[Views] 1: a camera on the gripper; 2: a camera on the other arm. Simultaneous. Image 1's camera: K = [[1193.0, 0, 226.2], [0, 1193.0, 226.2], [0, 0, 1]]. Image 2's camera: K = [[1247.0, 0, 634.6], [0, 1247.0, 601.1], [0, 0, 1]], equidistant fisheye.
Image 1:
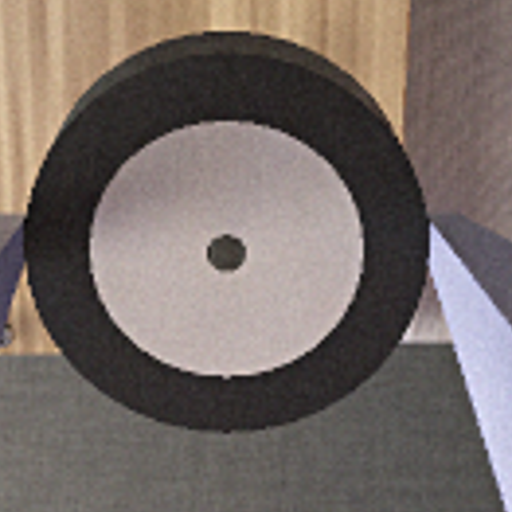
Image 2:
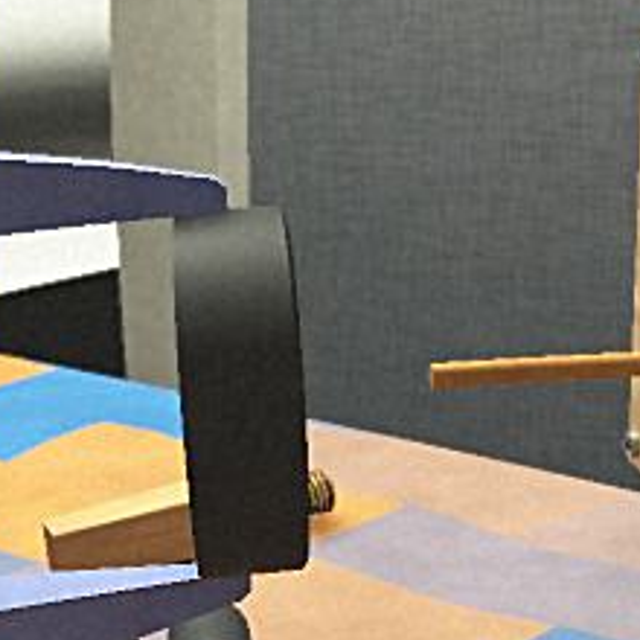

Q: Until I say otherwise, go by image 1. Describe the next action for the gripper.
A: It's lined up and straight, so guide it straight on.
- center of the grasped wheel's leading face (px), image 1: (226, 214)
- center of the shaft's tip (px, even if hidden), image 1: (226, 171)
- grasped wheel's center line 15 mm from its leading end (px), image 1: (226, 250)
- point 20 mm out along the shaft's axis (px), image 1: (226, 210)
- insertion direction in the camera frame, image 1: [0.00, -0.34, 0.94]
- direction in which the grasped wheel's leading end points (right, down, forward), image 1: [0.00, -0.34, 0.94]
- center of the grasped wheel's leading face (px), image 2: (291, 387)
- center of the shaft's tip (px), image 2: (431, 376)
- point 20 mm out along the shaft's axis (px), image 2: (302, 386)
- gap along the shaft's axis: 21.8 mm
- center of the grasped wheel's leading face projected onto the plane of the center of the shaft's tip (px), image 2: (431, 376)
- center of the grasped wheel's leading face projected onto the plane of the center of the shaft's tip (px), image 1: (226, 171)
